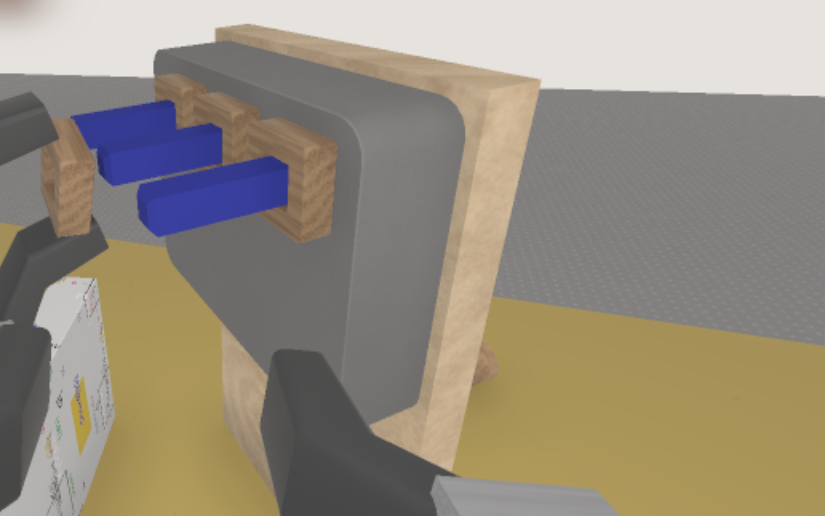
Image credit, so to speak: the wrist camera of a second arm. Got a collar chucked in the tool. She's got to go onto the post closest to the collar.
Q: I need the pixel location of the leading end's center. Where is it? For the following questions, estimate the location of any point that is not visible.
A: [81, 175]
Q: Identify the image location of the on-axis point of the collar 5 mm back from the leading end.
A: [60, 176]
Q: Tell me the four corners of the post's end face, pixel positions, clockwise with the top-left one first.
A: [96, 151], [102, 158], [105, 180], [98, 172]
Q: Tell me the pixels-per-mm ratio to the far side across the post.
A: 1.0
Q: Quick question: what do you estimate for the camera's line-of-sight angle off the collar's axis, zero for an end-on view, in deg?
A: 76°
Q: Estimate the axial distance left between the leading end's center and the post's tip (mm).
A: 4.1 mm
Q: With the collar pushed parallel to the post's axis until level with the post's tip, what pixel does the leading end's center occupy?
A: [98, 171]
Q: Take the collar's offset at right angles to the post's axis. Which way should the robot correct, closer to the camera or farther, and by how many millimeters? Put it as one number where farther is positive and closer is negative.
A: -3.6 mm
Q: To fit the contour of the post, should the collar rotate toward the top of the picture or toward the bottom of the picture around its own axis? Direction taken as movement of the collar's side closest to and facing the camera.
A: Up
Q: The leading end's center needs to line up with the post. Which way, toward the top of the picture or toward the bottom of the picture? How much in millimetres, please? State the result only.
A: Up, 1.2 mm
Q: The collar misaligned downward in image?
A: Yes
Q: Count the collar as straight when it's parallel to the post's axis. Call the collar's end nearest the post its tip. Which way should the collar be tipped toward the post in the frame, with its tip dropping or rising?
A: rising
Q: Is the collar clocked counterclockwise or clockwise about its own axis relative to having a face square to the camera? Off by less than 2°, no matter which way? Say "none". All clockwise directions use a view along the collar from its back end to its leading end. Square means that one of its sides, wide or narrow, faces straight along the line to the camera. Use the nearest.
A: Clockwise
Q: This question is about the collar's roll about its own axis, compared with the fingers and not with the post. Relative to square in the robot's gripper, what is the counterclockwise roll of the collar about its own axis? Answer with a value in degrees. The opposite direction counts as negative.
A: -13
